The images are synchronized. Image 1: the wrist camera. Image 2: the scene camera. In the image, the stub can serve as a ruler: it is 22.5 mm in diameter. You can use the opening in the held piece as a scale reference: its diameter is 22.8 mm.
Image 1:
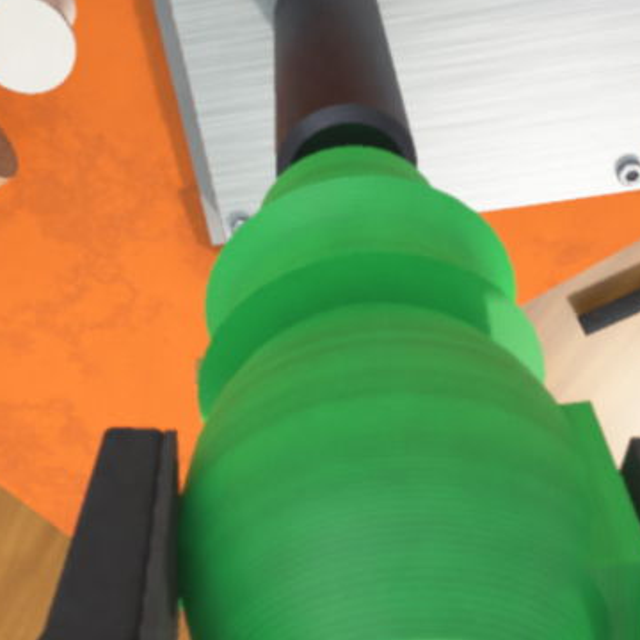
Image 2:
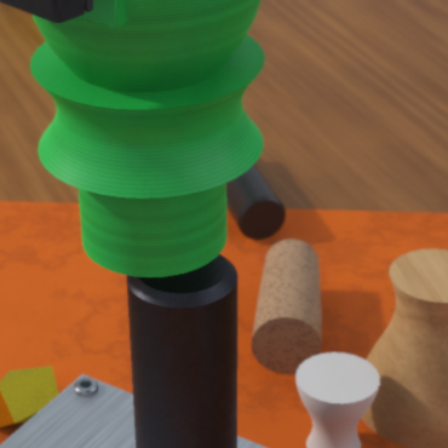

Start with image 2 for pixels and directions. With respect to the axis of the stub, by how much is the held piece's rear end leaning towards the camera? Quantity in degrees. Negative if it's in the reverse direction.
0.0
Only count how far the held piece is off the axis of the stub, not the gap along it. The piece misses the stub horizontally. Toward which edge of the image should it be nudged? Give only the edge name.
right
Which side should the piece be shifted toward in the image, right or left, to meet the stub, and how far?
Right, 5 mm
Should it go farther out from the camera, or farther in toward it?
Farther in toward the camera, 5 mm.
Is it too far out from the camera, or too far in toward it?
Too far out from the camera, 5 mm.
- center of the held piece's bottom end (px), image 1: (348, 228)
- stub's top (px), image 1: (347, 176)
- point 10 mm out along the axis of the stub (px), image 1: (351, 209)
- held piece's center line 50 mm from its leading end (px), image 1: (377, 459)
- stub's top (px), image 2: (181, 268)
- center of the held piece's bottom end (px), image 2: (154, 239)
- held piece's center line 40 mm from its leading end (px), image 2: (147, 53)
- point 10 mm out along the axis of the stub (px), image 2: (180, 225)
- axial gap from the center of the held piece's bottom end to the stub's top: 0.4 cm
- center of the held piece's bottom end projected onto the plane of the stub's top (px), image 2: (155, 256)
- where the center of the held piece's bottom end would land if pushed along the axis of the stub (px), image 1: (347, 215)
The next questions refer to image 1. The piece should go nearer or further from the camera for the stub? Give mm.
Nearer, 7 mm.
